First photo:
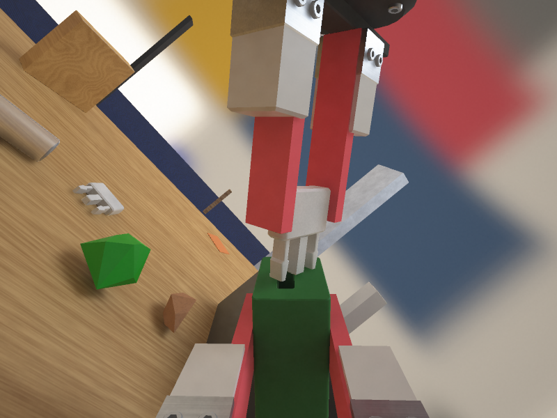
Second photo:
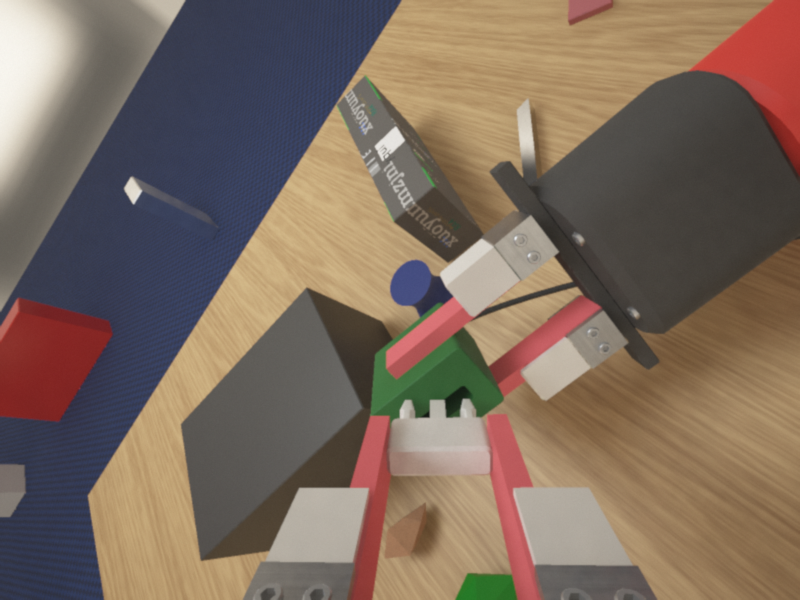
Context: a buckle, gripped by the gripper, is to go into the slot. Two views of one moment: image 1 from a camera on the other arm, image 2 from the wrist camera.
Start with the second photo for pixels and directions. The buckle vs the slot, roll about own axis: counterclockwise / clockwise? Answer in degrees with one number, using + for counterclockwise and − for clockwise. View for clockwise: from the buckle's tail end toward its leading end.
-38

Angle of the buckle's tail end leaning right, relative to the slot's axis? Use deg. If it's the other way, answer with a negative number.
-4

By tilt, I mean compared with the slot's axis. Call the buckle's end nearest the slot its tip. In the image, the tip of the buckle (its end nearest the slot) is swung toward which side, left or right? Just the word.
right

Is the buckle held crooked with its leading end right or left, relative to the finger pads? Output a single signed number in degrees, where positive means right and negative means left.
0

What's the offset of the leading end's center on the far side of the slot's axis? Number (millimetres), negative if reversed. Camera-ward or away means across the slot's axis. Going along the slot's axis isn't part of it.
-3.2

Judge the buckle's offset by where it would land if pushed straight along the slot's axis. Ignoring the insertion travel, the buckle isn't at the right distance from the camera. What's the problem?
It's too close to the camera.

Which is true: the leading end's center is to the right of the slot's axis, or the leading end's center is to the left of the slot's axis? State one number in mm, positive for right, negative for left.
-0.7

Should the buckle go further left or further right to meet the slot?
right

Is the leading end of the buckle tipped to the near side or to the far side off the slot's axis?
Far side

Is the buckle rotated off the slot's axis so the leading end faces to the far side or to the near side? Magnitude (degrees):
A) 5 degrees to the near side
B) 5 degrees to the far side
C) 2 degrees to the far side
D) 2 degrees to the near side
B

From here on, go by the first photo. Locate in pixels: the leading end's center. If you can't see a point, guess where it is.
(293, 272)

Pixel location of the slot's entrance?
(286, 274)

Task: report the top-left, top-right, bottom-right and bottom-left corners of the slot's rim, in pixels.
(279, 262), (293, 262), (294, 288), (276, 288)

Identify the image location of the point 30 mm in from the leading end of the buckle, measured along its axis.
(302, 200)

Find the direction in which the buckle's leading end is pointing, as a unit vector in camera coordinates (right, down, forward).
[-0.11, 0.98, 0.16]

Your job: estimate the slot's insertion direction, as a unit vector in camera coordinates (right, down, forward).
[0.01, 0.98, 0.18]

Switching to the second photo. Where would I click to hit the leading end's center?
(437, 407)

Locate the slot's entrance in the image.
(440, 412)

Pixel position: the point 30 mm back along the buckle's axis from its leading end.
(439, 453)

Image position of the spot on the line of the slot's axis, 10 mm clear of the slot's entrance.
(443, 428)

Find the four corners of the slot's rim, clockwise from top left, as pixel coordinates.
(406, 427), (463, 384), (475, 397), (418, 439)

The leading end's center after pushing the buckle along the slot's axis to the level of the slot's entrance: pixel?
(437, 405)

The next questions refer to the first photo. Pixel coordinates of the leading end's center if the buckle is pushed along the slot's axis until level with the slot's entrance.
(293, 275)

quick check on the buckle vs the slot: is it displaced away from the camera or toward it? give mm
toward the camera, 0.9 mm
